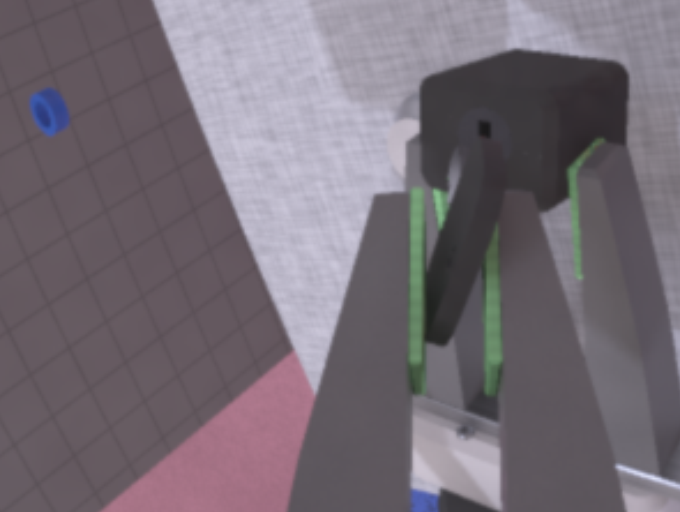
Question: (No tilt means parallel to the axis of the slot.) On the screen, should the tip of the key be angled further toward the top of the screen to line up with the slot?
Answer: No
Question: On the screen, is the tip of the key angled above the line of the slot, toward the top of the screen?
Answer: Yes
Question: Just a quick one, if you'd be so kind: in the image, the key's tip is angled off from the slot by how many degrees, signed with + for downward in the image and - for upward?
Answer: -17°
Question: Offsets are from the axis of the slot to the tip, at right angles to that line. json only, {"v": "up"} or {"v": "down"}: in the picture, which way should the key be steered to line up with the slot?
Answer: {"v": "up"}
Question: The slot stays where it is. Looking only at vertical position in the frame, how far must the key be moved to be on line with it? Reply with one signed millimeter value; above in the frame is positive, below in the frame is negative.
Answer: +1 mm
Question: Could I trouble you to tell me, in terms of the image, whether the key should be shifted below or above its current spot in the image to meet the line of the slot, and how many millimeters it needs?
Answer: Above, 1 mm
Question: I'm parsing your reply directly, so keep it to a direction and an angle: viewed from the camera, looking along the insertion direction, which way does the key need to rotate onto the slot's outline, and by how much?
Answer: counterclockwise 20°
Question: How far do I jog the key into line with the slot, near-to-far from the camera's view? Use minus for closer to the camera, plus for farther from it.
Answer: +1 mm
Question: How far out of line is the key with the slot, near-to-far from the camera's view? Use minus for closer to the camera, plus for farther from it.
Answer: -1 mm
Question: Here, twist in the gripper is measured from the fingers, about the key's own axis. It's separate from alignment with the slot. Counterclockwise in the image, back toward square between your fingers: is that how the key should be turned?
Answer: Yes
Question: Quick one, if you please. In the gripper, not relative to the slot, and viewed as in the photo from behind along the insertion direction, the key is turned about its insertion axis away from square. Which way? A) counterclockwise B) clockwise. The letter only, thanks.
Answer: B
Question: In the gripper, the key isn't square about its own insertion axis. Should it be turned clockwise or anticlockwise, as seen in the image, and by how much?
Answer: anticlockwise, 20°
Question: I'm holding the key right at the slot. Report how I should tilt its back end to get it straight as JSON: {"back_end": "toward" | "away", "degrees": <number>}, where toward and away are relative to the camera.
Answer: {"back_end": "away", "degrees": 30}
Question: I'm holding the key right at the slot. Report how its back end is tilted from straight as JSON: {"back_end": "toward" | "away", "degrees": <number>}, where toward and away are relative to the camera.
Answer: {"back_end": "toward", "degrees": 30}
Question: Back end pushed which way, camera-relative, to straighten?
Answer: Away from the camera.
